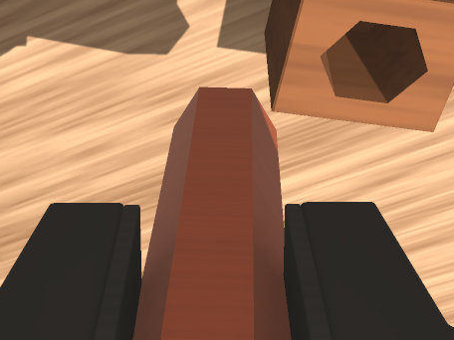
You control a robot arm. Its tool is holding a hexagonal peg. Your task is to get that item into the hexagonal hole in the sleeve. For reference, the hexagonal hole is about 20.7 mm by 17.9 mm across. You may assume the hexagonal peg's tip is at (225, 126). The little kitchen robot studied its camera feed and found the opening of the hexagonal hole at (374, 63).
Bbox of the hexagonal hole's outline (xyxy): [321, 21, 426, 102]
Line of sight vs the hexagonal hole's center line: 40°
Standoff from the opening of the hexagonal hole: 1.19 cm
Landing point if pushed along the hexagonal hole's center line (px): (224, 81)

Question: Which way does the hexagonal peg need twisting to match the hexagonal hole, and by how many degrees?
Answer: Clockwise, 9°

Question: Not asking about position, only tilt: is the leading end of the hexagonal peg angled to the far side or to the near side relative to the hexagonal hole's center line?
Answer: Far side

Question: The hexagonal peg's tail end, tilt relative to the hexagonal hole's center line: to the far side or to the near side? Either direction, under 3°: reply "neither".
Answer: Near side
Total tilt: 15°
